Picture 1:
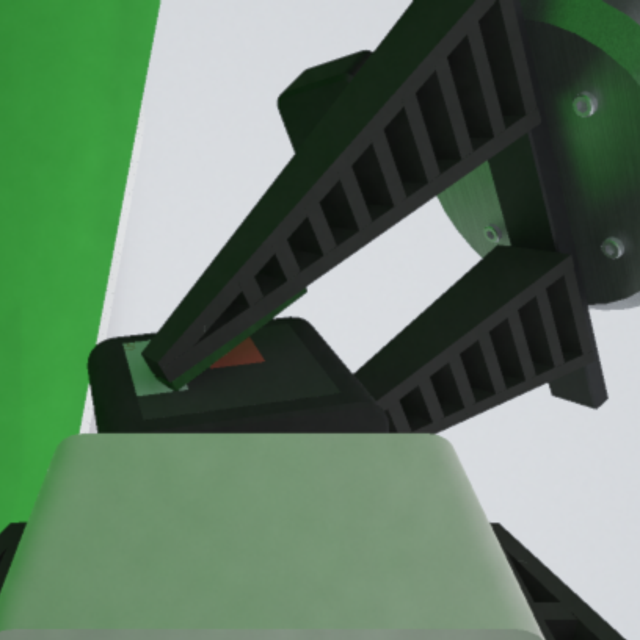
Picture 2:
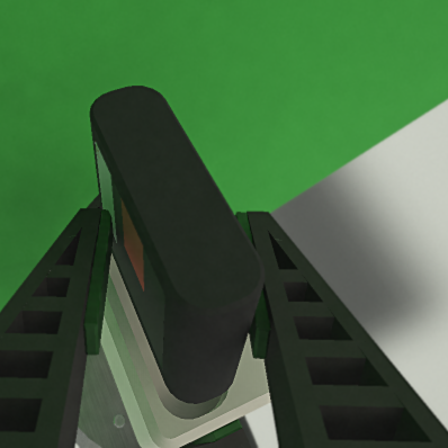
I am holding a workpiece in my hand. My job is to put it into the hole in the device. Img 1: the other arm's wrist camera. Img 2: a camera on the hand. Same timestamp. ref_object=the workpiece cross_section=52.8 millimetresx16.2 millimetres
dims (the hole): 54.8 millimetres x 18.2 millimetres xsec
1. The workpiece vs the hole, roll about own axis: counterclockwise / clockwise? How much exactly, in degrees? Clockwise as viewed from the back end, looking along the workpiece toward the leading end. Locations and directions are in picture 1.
Clockwise, 2 degrees
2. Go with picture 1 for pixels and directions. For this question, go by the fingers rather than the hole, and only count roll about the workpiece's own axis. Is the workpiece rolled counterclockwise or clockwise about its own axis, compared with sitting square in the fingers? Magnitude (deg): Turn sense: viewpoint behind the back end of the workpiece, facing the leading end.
Counterclockwise, 23 degrees
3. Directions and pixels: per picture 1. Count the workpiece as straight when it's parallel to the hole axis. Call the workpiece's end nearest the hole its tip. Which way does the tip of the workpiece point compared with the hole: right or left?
Right
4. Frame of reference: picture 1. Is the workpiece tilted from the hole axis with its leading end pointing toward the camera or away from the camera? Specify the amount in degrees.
Away, 1 degree
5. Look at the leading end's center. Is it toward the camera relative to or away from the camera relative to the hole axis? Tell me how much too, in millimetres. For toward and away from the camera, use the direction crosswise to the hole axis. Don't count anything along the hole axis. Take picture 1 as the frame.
Toward, 0.4 mm
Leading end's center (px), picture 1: (252, 458)
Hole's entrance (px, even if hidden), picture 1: (256, 500)
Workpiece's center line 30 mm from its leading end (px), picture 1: (218, 386)
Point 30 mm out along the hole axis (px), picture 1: (252, 415)
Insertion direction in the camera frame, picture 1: [0.00, 0.48, -0.88]
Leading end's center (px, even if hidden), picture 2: (163, 292)
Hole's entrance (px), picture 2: (160, 306)
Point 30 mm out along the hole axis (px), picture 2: (174, 273)
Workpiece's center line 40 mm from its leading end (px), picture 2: (166, 195)
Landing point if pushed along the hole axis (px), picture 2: (158, 305)
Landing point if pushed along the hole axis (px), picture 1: (253, 498)
